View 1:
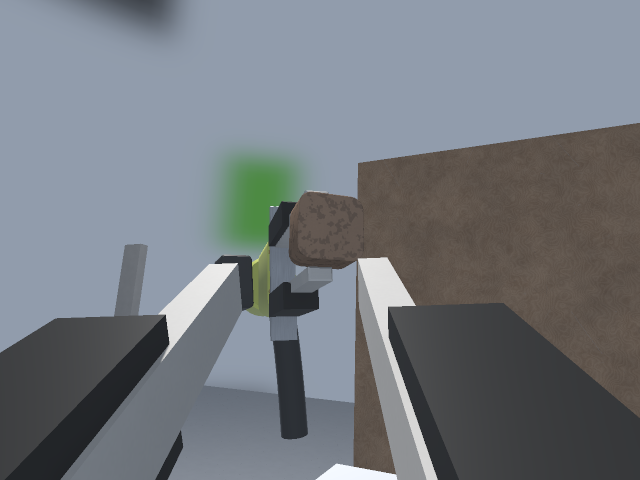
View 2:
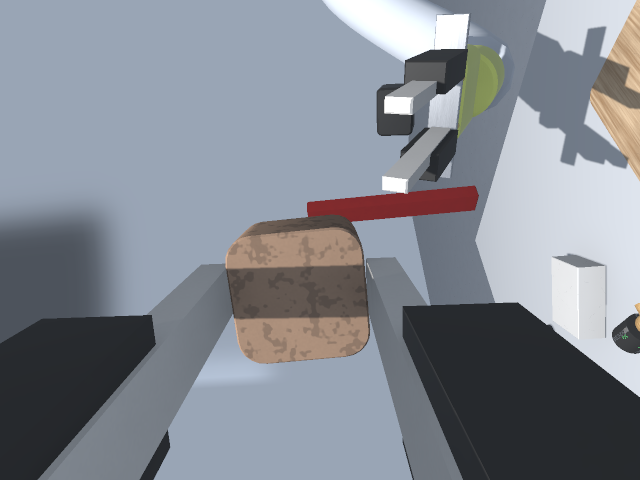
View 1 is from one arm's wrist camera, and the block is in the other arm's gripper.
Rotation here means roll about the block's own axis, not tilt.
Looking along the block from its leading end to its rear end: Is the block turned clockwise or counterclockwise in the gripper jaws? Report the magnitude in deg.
clockwise, 4°
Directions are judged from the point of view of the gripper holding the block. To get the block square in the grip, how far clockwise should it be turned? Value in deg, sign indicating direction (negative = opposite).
4
